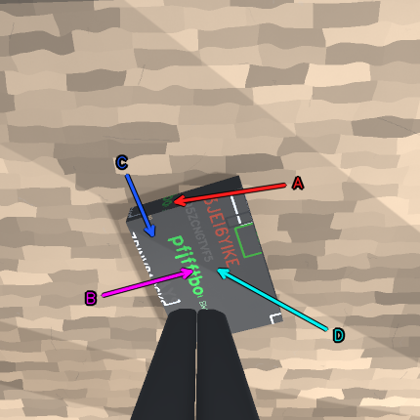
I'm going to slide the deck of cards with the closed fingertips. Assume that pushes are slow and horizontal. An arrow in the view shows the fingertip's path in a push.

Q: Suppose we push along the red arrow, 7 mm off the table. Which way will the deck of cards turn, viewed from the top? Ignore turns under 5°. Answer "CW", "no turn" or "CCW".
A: CCW
